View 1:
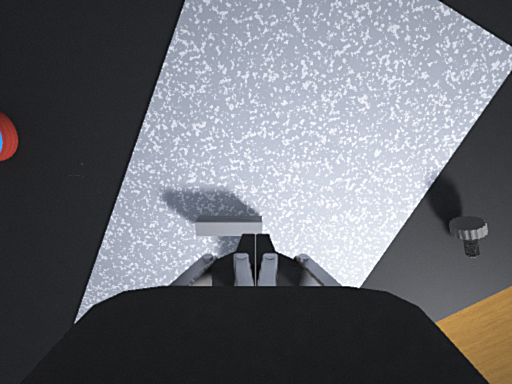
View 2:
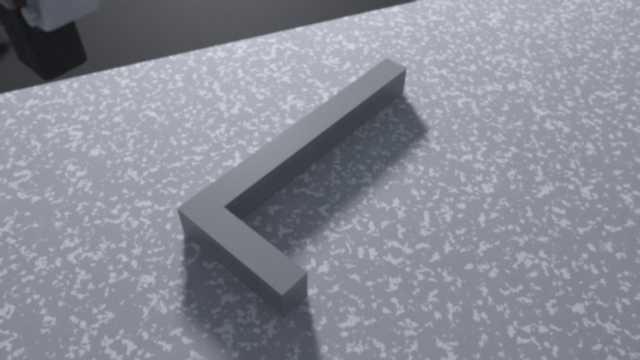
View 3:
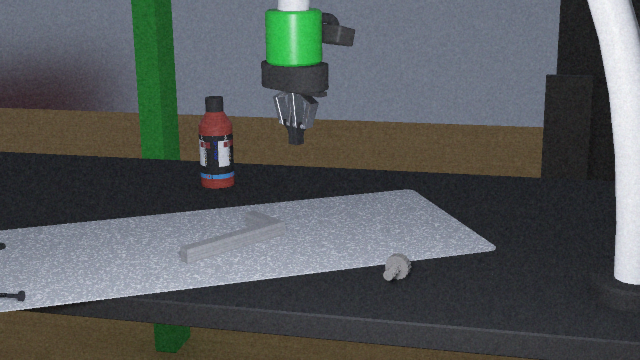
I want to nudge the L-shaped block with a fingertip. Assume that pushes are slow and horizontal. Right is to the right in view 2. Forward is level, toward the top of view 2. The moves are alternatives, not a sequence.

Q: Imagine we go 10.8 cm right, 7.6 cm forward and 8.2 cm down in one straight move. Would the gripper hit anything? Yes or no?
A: No

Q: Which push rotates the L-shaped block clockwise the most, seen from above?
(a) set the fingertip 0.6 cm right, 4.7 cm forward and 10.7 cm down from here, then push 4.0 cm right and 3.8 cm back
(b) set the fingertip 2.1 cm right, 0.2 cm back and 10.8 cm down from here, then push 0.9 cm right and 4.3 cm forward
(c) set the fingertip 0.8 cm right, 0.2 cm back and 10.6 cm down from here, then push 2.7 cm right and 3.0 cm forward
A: (b)

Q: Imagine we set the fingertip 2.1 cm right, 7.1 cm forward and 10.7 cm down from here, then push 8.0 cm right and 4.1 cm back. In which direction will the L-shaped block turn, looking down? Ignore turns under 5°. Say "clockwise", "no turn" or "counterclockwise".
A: counterclockwise

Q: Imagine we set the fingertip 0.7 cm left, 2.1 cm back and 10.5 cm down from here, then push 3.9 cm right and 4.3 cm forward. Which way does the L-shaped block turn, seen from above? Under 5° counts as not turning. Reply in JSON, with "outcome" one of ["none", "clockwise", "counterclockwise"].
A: {"outcome": "none"}

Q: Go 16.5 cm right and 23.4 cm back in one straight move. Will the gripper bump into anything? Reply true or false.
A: true

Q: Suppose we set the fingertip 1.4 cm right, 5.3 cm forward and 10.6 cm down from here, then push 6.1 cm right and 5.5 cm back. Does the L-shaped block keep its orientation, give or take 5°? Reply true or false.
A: false

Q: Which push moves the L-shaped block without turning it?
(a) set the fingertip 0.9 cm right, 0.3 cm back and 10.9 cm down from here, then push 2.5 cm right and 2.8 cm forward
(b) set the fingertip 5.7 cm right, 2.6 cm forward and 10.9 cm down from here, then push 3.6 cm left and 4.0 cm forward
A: (a)

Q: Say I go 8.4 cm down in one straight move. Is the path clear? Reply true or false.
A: true

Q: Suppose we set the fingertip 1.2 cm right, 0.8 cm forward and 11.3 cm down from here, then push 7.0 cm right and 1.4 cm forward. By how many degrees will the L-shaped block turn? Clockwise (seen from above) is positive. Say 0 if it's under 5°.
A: -20

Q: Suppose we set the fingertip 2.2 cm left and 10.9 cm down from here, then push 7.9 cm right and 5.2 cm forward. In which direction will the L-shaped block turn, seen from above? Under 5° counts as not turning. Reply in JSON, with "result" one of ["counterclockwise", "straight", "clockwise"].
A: {"result": "straight"}

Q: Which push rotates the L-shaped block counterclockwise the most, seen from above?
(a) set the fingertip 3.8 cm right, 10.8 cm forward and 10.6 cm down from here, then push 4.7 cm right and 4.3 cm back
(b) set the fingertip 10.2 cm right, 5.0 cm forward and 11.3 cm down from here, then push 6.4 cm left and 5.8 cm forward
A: (b)

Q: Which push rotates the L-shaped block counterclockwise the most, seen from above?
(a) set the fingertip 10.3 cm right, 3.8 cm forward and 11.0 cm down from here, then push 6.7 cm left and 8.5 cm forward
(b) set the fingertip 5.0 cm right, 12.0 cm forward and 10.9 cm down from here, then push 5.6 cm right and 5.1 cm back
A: (a)
